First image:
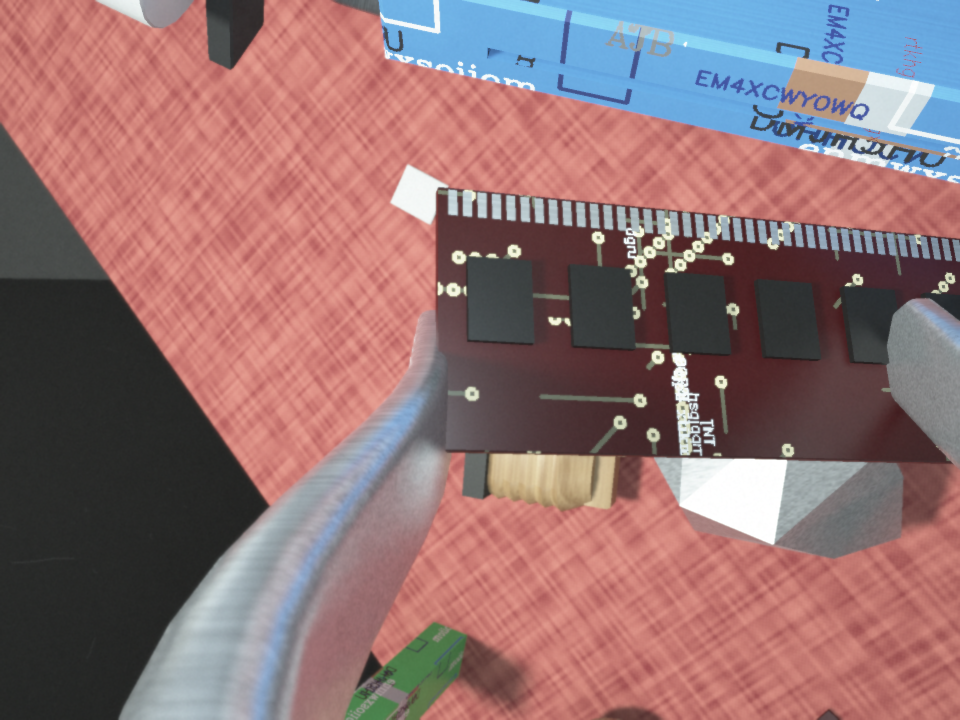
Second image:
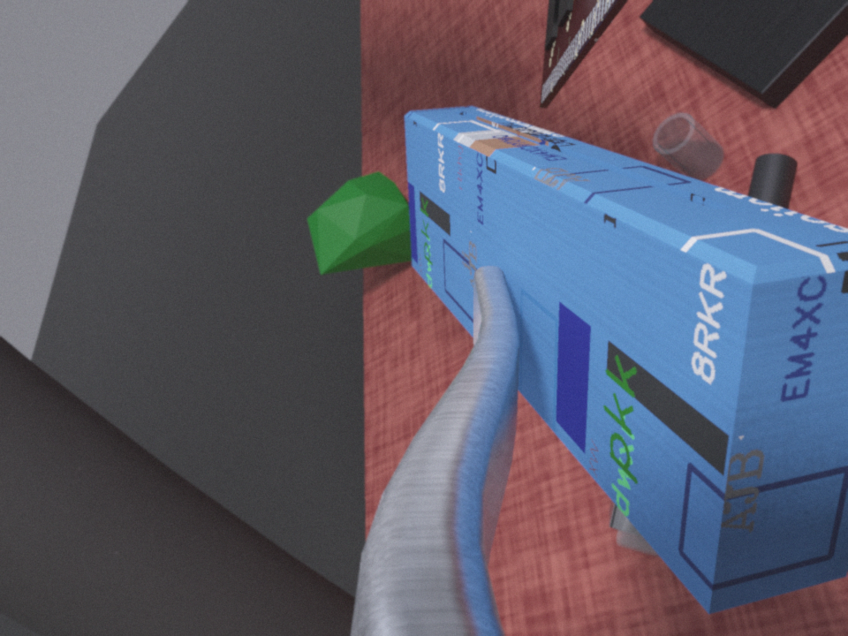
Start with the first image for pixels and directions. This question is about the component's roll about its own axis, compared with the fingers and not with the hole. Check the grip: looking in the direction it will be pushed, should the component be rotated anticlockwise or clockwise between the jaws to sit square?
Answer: It should be rotated anticlockwise between the jaws.

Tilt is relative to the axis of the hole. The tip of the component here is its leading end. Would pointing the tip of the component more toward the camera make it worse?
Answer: Yes

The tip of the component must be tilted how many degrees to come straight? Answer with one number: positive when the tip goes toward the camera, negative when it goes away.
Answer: -15°

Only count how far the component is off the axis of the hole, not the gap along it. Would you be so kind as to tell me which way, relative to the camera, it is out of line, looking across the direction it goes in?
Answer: Away from the camera

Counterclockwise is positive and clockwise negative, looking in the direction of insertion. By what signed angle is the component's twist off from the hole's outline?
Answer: -16°

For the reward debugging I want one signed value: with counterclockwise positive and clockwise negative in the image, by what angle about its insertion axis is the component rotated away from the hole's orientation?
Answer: -16°

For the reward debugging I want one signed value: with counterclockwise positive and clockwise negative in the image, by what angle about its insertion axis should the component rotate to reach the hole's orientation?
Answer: 16°

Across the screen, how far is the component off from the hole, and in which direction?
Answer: 3.4 mm to the left

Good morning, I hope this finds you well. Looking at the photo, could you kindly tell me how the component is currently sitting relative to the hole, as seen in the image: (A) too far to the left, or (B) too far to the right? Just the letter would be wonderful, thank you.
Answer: A

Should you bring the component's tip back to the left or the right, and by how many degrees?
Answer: The right, 15°

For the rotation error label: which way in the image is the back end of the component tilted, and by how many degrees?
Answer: Right, 15°
